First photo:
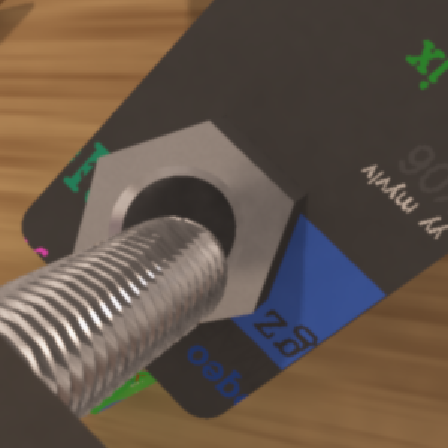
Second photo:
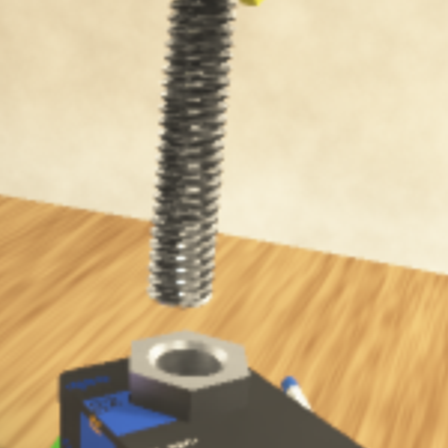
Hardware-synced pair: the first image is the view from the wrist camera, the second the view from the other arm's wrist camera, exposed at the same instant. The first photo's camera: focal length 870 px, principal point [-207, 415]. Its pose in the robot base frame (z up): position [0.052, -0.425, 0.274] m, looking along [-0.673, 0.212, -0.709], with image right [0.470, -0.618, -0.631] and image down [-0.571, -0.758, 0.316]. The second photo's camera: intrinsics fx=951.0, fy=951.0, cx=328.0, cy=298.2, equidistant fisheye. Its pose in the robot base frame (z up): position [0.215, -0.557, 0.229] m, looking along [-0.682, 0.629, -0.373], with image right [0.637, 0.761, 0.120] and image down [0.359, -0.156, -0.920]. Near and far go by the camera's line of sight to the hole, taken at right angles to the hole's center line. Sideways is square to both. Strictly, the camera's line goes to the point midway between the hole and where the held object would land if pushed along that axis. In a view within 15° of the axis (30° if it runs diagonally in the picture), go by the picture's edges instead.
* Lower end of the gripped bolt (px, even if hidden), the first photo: [168, 272]
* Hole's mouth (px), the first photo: [173, 233]
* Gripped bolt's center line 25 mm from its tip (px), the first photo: [114, 306]
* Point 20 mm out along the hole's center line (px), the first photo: [137, 252]
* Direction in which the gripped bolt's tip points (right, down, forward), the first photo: [0.63, -0.32, 0.71]
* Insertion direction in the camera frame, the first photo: [0.63, -0.32, 0.71]
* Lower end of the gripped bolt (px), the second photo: [179, 296]
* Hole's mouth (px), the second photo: [188, 358]
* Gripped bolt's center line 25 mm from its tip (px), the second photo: [185, 216]
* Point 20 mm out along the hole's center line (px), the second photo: [192, 299]
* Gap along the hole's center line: 23.0 mm
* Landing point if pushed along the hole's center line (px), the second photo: [175, 365]
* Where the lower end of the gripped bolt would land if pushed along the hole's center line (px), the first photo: [207, 248]
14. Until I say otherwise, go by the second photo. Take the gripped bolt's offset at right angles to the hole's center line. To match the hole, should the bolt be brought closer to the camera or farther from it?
Farther
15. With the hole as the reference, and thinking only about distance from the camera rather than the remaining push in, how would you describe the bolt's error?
Closer to the camera than the target
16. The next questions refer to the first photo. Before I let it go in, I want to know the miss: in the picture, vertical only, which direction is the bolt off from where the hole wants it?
Down
